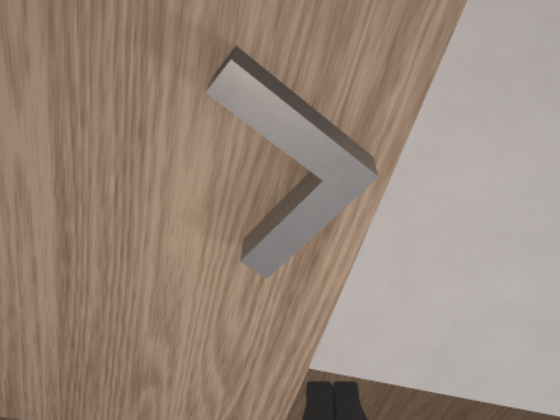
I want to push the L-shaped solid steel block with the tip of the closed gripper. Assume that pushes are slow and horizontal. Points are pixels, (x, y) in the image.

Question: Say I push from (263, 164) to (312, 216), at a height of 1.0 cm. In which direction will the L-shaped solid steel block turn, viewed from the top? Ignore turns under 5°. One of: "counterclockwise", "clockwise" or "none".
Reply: counterclockwise
